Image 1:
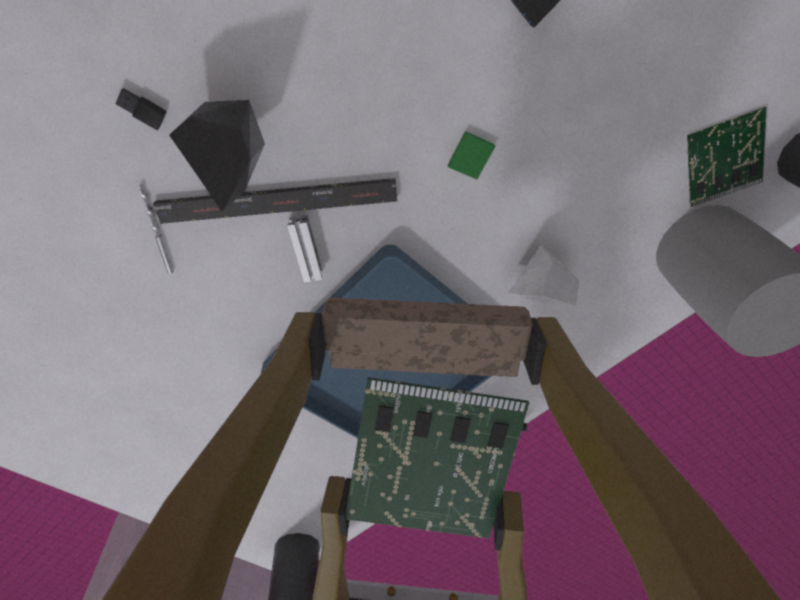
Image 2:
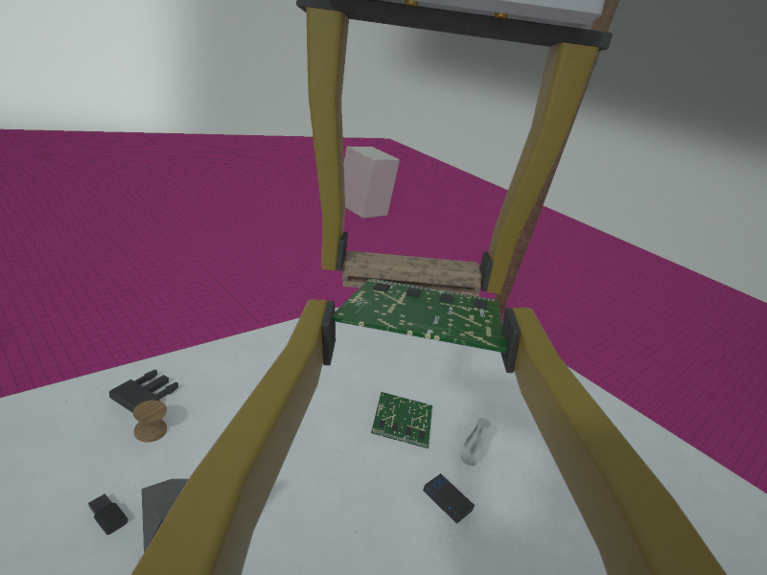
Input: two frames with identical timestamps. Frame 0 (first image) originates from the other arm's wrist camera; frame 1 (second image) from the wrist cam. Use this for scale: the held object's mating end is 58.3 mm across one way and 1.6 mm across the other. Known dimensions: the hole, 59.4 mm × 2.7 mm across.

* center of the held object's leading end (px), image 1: (448, 389)
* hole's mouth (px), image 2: (411, 285)
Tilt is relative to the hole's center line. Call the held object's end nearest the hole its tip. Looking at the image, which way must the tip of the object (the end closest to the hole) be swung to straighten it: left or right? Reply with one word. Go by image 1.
left
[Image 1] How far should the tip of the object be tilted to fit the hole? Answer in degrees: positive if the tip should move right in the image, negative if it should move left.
-7°
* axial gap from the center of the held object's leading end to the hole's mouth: 9 mm
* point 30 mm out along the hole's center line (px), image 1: (420, 424)
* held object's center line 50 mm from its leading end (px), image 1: (423, 499)
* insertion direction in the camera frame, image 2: [0.06, -0.44, 0.90]
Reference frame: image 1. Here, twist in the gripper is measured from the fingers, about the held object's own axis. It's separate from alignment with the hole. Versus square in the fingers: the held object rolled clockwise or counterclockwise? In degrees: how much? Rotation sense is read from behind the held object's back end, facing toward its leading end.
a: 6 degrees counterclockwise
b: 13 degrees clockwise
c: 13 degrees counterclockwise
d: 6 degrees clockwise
d
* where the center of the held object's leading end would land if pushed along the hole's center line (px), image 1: (450, 371)
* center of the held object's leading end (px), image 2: (432, 290)
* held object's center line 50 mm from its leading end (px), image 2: (420, 321)
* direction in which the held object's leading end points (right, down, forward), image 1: [0.16, -0.92, -0.36]
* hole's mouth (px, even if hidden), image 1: (423, 364)
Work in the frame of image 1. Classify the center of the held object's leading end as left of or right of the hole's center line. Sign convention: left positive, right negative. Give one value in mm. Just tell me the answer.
-9
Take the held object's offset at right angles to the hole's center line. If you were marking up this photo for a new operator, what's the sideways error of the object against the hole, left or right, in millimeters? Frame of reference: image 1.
Right, 9 mm
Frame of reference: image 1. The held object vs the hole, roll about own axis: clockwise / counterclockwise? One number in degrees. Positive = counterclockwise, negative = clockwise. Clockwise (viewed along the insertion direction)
-2
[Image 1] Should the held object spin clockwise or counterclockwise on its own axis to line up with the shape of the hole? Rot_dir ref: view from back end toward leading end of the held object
counterclockwise
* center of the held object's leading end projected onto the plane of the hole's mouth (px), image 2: (431, 282)
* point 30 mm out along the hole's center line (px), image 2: (410, 316)
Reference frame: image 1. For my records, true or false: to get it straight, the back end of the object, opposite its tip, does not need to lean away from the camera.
False
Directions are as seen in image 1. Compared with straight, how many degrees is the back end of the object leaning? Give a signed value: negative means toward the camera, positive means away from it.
-13°
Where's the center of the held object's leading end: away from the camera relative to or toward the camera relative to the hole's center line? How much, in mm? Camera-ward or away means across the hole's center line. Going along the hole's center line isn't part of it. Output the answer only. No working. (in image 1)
toward, 2 mm
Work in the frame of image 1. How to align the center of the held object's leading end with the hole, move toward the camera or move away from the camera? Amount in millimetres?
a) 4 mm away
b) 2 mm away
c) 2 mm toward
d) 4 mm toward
b
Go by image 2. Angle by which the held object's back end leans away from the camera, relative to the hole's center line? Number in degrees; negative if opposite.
-14
